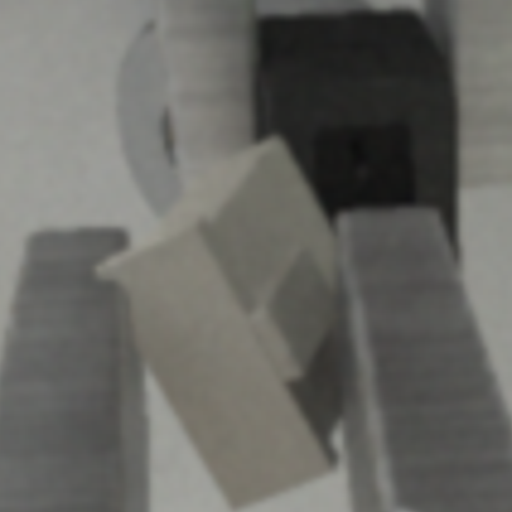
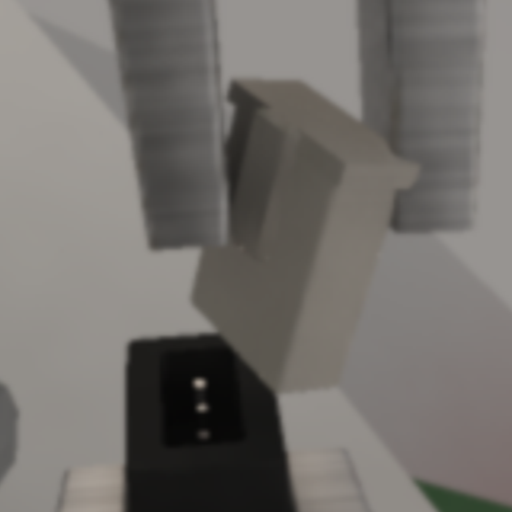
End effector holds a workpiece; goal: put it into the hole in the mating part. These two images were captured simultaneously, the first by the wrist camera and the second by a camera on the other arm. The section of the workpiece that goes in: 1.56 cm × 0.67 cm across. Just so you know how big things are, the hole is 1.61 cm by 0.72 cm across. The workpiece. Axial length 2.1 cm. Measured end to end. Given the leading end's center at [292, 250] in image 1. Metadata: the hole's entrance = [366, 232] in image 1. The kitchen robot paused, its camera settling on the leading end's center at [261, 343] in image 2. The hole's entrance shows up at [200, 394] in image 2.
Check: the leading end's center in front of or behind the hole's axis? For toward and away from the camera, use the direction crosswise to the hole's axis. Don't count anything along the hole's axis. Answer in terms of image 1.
in front
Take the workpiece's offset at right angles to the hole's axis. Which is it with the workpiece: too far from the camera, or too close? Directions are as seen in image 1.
Too close to the camera, 1.7 mm.
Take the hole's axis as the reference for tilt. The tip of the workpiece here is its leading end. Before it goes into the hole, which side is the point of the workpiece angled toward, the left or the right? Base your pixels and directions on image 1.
It's angled toward the right.
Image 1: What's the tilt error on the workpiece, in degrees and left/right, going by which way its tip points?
15° right
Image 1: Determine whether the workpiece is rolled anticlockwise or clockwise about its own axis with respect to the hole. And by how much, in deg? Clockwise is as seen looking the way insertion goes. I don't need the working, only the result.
26° anticlockwise
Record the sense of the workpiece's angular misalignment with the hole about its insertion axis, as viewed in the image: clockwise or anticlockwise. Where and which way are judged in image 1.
anticlockwise
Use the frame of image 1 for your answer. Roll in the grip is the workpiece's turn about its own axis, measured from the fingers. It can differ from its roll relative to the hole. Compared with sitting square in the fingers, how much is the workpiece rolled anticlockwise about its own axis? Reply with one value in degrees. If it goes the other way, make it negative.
26
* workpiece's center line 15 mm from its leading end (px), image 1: [239, 333]
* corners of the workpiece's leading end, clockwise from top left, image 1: [197, 172], [279, 133], [386, 327], [304, 362]
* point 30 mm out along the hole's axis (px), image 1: [411, 408]
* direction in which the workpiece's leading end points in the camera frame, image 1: [0.23, -0.38, 0.90]
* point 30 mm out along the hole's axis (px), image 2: [175, 73]
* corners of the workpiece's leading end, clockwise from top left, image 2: [186, 301], [248, 296], [340, 388], [275, 397]
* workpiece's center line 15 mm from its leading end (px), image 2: [303, 188]
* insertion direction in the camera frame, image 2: [0.05, 0.78, 0.62]
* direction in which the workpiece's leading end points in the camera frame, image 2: [-0.21, 0.77, 0.60]
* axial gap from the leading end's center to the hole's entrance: 5.3 mm
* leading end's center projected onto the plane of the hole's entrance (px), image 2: [263, 394]
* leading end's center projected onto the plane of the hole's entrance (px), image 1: [288, 225]
